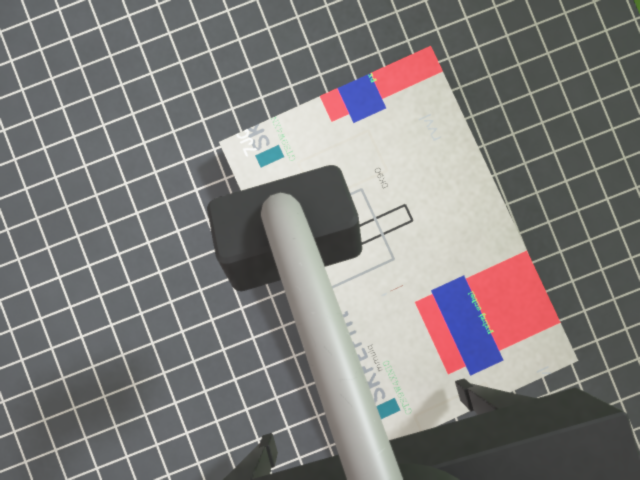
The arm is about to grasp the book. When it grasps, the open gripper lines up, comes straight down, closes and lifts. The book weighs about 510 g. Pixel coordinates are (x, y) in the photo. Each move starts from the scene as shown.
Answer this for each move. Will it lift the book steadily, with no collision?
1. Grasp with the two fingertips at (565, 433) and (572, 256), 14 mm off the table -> No.
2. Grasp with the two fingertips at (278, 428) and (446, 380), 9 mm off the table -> No.
